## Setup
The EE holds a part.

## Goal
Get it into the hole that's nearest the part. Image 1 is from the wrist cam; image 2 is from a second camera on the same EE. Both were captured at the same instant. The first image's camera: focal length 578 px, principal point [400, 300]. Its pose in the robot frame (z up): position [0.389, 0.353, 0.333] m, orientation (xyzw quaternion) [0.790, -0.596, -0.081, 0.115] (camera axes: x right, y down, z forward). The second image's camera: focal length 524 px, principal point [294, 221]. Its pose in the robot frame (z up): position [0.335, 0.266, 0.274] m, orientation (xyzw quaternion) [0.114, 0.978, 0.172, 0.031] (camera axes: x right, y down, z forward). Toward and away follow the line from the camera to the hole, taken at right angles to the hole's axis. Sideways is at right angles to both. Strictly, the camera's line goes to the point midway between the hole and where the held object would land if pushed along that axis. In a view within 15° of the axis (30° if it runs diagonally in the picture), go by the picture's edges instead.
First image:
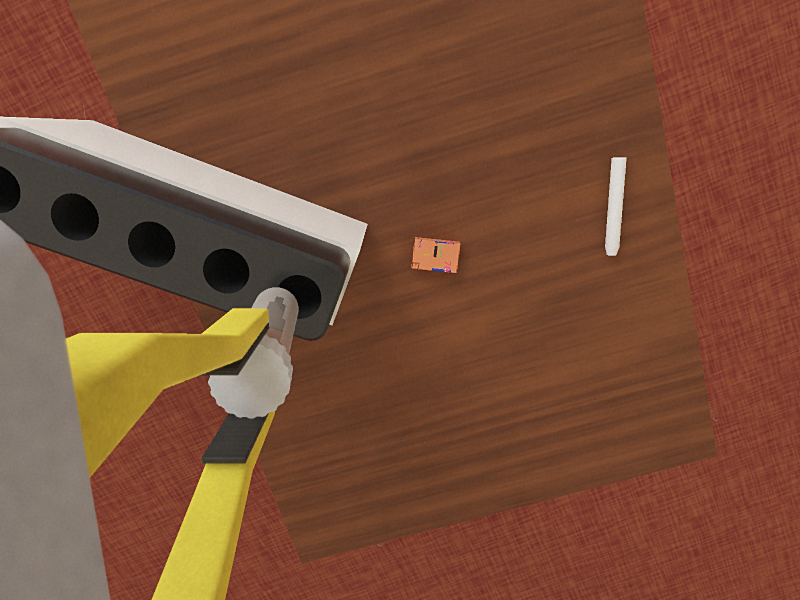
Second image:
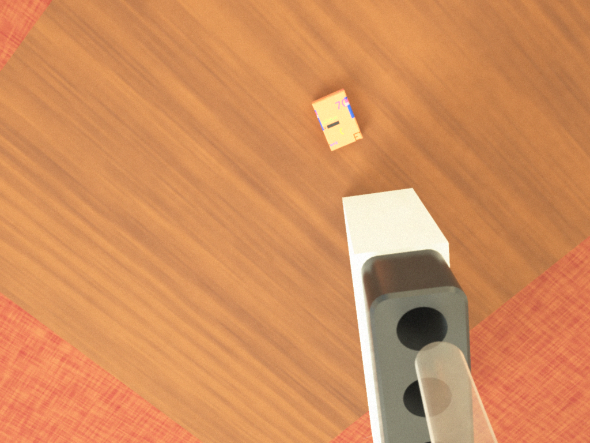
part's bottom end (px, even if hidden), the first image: [276, 308]
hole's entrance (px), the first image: [298, 297]
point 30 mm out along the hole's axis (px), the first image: [285, 320]
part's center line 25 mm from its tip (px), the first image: [269, 326]
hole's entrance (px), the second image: [421, 329]
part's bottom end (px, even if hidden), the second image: [439, 362]
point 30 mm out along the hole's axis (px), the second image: [442, 382]
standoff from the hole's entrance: 12.2 mm
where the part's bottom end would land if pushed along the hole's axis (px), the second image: [431, 341]
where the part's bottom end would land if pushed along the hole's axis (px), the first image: [282, 299]
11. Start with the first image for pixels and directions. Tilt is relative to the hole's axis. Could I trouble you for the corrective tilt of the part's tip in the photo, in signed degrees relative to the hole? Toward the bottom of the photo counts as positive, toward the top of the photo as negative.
-2.1°
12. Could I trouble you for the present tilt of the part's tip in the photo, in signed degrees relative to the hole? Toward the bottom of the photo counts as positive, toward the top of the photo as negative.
+2.1°
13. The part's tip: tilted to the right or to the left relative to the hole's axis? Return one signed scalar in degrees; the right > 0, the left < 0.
-5.9
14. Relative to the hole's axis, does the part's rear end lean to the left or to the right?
right
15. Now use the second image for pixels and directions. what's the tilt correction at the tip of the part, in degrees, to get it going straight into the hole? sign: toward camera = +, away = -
+5.6°
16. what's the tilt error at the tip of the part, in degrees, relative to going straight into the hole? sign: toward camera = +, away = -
-5.6°
